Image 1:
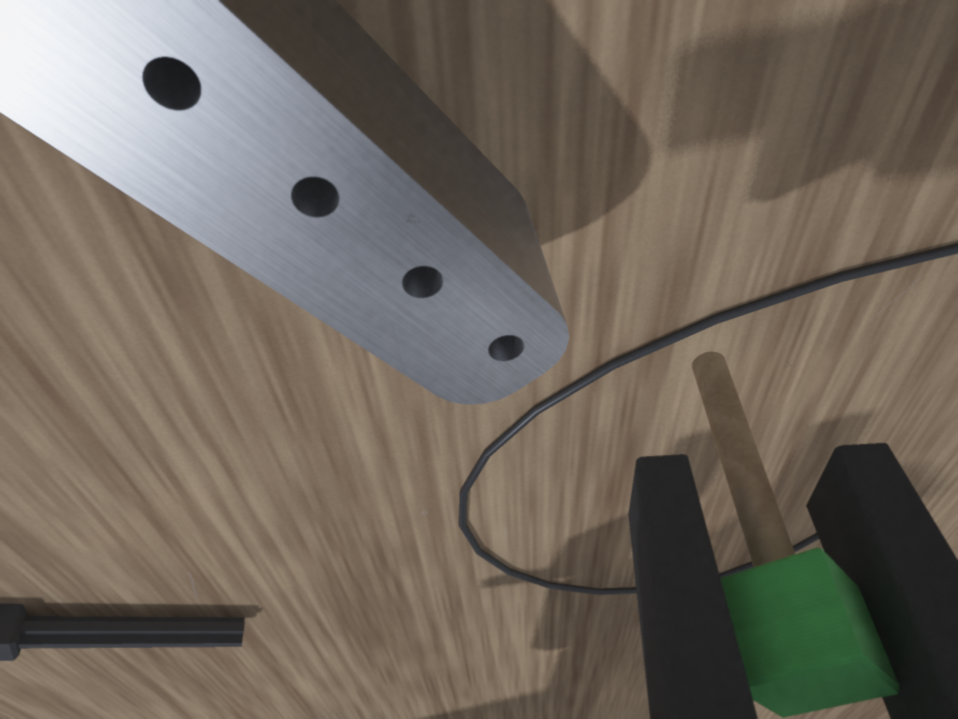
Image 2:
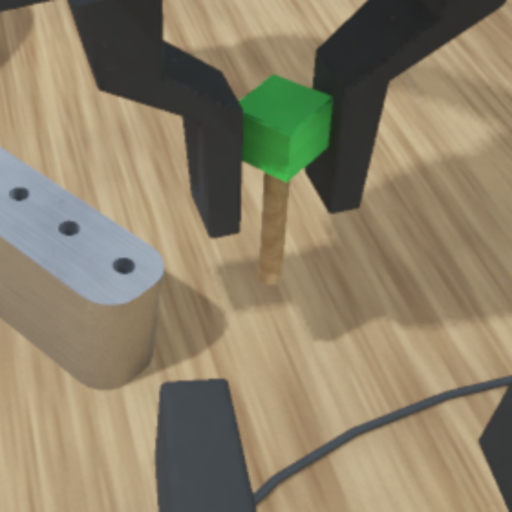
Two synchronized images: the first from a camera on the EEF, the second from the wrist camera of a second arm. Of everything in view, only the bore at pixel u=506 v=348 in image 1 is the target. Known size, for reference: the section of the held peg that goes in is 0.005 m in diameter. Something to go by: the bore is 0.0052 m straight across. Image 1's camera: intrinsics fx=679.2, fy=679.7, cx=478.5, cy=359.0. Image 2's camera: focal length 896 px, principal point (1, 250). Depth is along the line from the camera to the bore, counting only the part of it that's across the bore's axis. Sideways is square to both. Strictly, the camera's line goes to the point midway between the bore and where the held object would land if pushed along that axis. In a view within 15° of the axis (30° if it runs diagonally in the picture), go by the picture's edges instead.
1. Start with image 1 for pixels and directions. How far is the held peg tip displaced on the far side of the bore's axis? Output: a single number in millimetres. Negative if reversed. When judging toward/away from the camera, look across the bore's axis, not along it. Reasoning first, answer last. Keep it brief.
Image 1: leading end at (707, 360), bore at (506, 348)
Image 2: leading end at (270, 277), bore at (123, 265)
Let g be the gap along the axis, d the offset away from image 1's camera, and s the offset to the right in image 1
s ≈ 26.6 mm
In image 1 it looks 9.0 mm out along the axis: 0.72 g + 0.68 d - 0.13 s = 9.0
In image 2 it looks 0.0 mm out along the axis: 0.7 g - 0.59 d + 0.39 s = 0.0
Solving: g = 0.3 mm, d = 18.0 mm
Final answer: 18.0

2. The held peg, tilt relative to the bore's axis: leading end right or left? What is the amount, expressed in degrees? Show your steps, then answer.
Leading end at (707, 360)
30 mm back along its center line: (766, 538)
If it were straight, that would be at (798, 535)
The difference has a component of 31.2 px left
At about 8.51 px/mm, that's 31.2 / 8.51 = 3.7 mm
Its rear end leans asin(3.7 / 30) = 7° that way, so its leading end points right
Final answer: right, 7°

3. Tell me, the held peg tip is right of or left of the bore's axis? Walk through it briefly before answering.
Leading end at (707, 360), bore at (506, 348)
Gap along the axis ≈ 0.4 mm
Pushed straight in, it lands at (706, 358)
Its miss has a component of 182.9 px right
Scale that way ≈ 6.88 px/mm
Offset = 182.9 / 6.88 = 26.6 mm
Final answer: right
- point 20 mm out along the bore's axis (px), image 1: (533, 463)
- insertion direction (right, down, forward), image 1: [-0.14, -0.71, 0.69]
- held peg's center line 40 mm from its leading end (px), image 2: (279, 135)
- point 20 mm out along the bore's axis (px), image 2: (129, 198)
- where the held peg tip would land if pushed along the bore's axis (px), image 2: (270, 279)

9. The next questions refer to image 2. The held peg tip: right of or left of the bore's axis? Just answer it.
right

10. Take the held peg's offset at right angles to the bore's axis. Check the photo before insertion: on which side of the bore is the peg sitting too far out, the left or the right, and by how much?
The right, 31.9 mm
